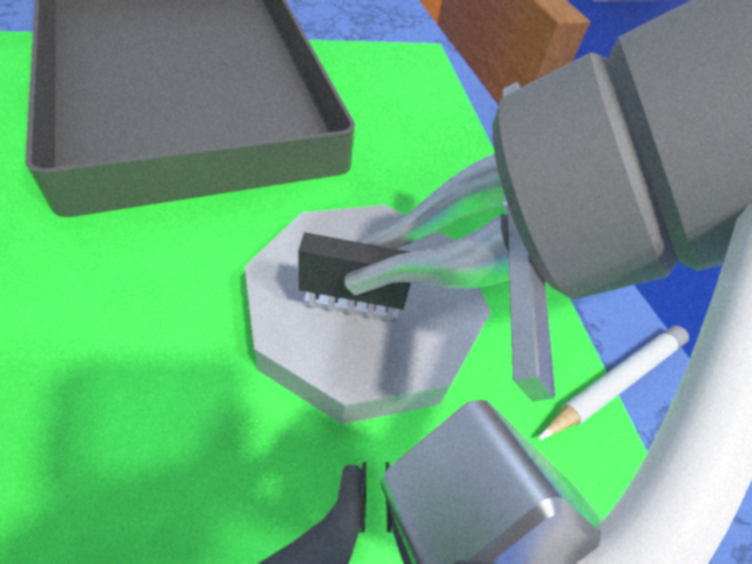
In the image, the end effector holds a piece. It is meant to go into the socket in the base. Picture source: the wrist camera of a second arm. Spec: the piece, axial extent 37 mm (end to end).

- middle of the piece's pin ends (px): (350, 310)
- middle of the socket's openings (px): (352, 302)
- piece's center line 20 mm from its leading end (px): (354, 280)
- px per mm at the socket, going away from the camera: 1.9
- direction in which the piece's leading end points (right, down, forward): [-0.11, 0.61, 0.78]

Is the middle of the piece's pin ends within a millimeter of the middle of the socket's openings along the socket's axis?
yes
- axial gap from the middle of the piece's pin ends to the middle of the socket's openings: 0 mm
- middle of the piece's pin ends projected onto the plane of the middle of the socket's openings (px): (350, 311)
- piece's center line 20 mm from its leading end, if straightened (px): (354, 280)

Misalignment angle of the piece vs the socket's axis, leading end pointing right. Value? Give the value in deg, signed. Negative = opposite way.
0.0

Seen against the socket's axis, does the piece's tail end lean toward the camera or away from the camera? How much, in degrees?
0.0°

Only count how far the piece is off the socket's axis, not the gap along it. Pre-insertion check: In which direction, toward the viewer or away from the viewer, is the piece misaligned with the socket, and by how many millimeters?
Toward the viewer, 5 mm

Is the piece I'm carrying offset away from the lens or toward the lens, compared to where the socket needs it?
It's offset toward the lens.

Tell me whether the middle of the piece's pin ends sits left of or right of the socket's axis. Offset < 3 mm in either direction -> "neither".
neither

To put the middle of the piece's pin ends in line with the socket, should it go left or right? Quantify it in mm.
0 mm
